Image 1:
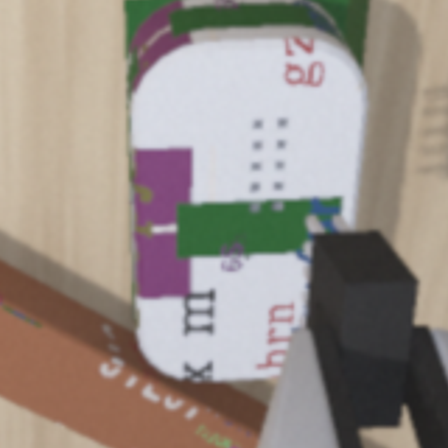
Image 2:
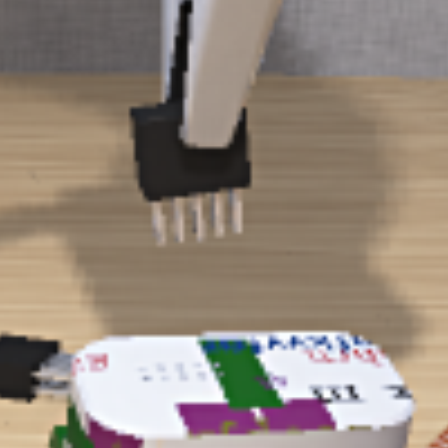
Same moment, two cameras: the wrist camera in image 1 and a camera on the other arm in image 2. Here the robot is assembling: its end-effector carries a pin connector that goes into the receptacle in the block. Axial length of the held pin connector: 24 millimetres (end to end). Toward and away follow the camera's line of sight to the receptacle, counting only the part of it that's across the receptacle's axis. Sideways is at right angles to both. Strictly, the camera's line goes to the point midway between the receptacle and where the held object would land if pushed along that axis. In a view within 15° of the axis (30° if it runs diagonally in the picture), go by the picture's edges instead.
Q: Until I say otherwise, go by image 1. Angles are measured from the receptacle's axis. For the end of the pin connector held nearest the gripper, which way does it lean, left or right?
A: right

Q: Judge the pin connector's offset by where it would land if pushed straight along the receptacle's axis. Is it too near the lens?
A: No

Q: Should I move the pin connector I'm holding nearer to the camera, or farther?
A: I should move it nearer.

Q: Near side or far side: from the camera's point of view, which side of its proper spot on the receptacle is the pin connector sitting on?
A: Far side

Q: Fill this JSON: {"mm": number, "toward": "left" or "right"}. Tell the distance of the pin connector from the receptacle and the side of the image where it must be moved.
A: {"mm": 2, "toward": "left"}

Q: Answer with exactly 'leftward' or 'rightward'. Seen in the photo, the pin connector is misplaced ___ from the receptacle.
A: rightward

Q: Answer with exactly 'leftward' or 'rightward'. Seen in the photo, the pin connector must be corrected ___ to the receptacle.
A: leftward

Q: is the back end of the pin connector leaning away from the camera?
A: no

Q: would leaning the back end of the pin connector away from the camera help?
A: yes
